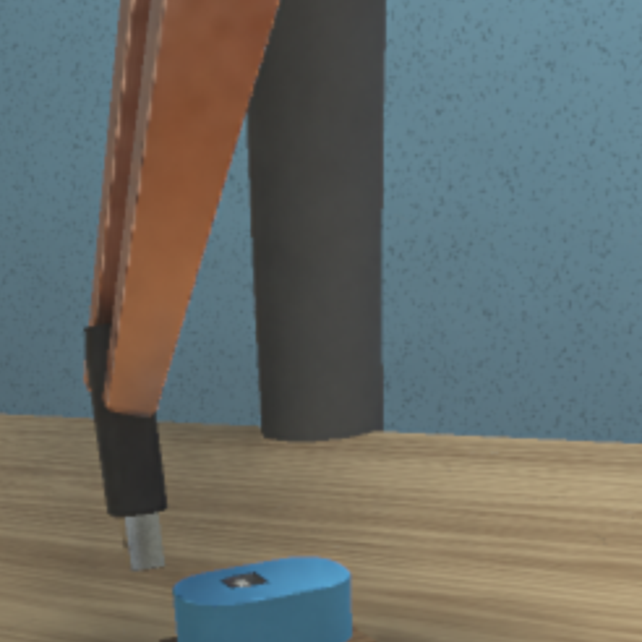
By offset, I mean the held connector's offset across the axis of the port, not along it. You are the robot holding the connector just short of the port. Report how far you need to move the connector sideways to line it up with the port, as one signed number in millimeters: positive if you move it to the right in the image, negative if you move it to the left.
+21 mm
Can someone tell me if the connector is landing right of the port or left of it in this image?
It's landing left of it.
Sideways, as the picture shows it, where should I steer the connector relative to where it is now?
Further right
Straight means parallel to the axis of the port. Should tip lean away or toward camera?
away
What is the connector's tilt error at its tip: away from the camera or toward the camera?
The tip is off by 7° toward the camera.
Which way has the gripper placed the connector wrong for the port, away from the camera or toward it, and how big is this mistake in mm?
Away from the camera, 15 mm.
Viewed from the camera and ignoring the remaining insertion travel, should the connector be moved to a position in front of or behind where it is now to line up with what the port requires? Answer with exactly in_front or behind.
in_front
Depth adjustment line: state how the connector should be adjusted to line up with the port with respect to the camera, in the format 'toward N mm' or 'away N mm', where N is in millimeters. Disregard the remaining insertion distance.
toward 15 mm
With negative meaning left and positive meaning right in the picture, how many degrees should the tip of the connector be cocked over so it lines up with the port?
-2°
